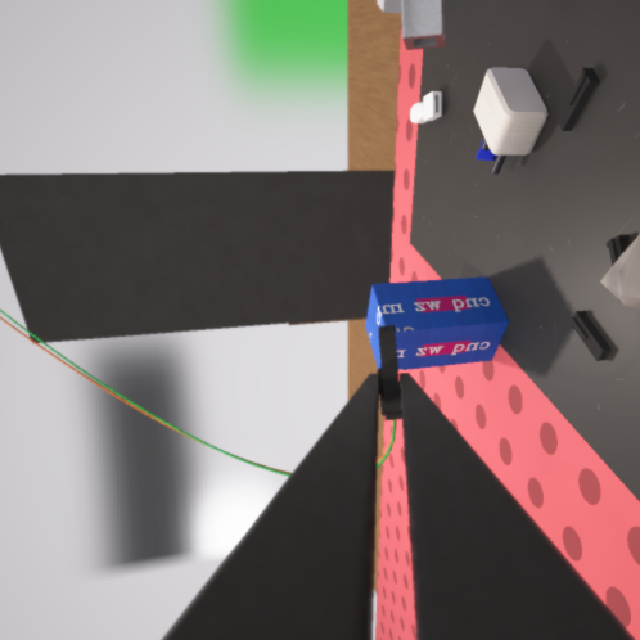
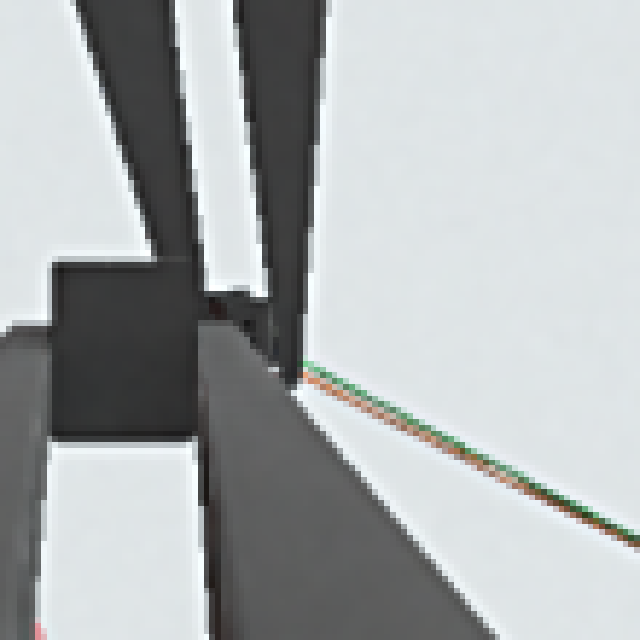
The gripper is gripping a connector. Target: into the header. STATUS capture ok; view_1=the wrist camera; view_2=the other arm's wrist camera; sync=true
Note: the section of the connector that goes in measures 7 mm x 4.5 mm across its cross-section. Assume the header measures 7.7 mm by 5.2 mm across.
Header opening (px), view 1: [424, 42]
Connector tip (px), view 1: [386, 328]
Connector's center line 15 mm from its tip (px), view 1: [391, 379]
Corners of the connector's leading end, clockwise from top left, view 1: [378, 326], [394, 324], [394, 330], [378, 331]
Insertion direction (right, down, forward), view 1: [-0.05, -0.94, -0.33]
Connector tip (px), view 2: [250, 334]
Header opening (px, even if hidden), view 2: [122, 341]
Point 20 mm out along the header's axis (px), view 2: [122, 334]
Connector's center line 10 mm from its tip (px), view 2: [241, 331]
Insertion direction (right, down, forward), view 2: [0.00, 0.03, -1.00]
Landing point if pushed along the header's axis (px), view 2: [297, 358]
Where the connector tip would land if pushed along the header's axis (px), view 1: [371, 48]
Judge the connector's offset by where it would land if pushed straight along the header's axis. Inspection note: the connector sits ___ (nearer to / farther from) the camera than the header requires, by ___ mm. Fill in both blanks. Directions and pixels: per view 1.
Farther from, 2.4 mm
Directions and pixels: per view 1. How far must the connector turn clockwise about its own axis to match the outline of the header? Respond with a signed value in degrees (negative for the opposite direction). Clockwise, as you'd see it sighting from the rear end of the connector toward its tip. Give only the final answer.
-6
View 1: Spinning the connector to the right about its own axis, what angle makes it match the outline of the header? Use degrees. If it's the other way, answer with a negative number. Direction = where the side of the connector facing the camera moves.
-6
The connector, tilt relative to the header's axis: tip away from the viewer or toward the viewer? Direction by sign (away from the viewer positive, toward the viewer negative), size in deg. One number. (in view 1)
0
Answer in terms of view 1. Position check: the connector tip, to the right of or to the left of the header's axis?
Left
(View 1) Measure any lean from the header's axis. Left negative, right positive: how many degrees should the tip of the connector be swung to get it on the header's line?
2°
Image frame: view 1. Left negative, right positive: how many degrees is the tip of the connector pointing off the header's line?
-2°
